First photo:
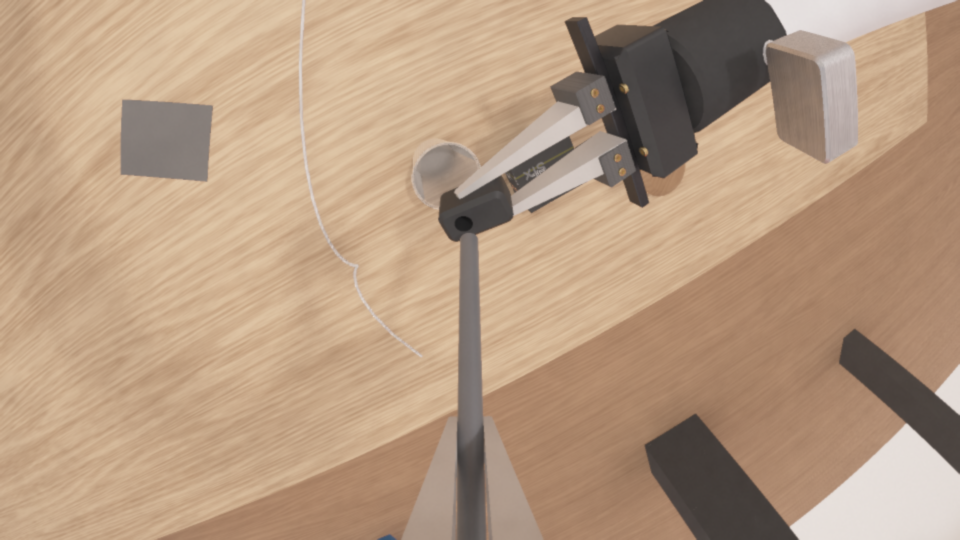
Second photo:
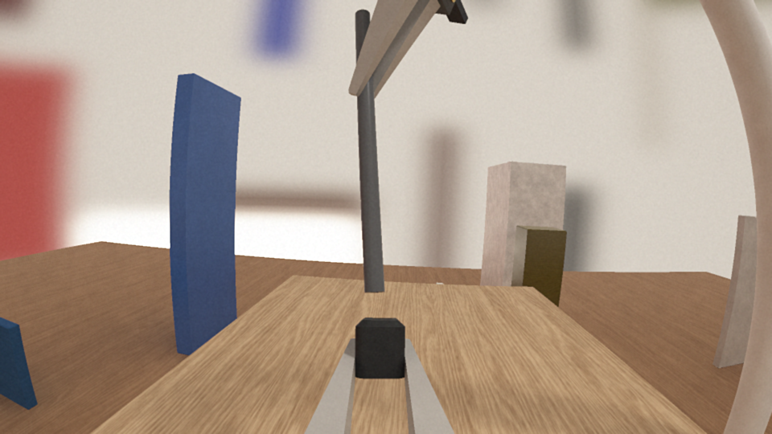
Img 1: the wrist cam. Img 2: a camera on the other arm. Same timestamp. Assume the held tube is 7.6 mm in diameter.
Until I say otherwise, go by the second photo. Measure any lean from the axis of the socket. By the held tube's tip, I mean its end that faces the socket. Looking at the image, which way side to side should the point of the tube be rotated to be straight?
Left
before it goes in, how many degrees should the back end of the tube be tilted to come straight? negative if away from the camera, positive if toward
+1.8°
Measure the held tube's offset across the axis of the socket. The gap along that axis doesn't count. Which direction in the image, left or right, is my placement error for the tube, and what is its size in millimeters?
Left, 3 mm
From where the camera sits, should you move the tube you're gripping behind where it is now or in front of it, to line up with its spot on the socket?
Behind
